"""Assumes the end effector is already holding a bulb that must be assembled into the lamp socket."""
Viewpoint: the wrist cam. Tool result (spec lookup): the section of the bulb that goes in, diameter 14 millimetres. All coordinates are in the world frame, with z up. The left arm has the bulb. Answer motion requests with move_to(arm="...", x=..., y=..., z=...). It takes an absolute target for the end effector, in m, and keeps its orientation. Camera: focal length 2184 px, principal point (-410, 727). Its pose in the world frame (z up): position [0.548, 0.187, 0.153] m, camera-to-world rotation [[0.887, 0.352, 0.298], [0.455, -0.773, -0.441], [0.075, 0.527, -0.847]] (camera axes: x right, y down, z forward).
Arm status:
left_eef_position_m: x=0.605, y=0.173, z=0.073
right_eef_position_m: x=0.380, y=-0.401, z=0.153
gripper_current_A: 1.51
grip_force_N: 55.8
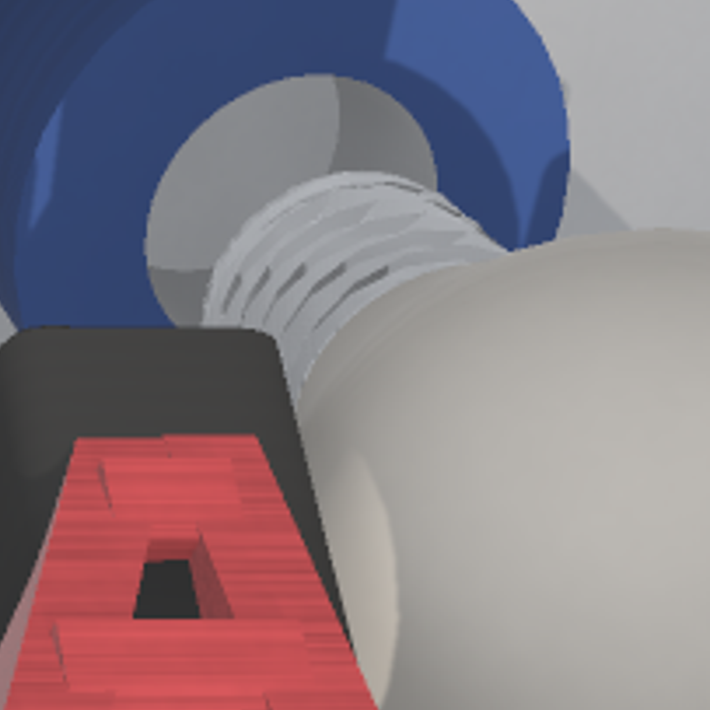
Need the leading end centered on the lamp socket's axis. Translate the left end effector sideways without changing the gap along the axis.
move_to(arm="left", x=0.604, y=0.174, z=0.073)

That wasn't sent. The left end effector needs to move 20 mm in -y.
move_to(arm="left", x=0.605, y=0.153, z=0.073)
